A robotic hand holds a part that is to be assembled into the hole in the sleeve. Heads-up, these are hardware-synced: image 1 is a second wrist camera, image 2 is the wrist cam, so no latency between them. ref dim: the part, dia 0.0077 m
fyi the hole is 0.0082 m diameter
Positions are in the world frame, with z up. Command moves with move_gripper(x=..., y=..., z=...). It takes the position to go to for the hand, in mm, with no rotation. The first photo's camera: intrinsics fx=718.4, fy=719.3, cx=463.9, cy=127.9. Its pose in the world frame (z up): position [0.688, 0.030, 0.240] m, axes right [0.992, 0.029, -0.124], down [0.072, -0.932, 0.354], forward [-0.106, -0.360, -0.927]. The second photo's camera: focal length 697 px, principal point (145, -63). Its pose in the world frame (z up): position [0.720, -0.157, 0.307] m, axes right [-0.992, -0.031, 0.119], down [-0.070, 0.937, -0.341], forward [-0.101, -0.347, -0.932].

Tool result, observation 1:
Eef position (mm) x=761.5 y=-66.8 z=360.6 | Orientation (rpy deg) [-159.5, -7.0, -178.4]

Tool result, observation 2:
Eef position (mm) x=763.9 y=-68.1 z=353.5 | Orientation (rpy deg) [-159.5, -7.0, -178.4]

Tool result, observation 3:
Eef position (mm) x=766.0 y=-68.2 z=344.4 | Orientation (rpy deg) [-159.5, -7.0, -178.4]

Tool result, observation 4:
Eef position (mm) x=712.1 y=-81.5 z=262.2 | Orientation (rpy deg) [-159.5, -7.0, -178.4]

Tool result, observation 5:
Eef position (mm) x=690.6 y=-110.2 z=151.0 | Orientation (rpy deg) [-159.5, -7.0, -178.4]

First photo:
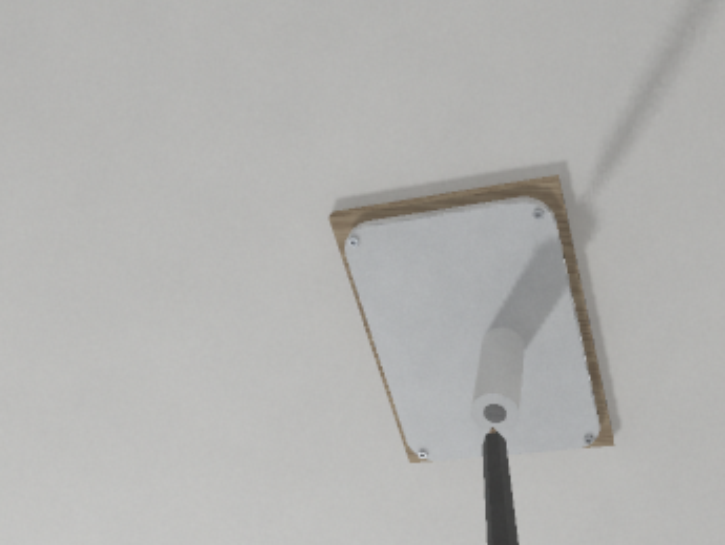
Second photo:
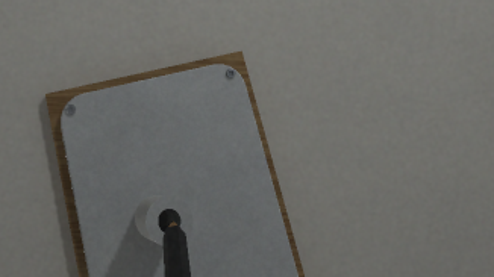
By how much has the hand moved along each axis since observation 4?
x=-21.5 y=-28.7 z=-111.2

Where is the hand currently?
x=690.6 y=-110.2 z=151.0

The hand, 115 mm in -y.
move_gripper(x=690.6, y=-225.2, z=151.0)

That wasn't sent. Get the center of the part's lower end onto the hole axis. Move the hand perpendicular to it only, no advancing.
move_gripper(x=690.8, y=-110.2, z=151.0)
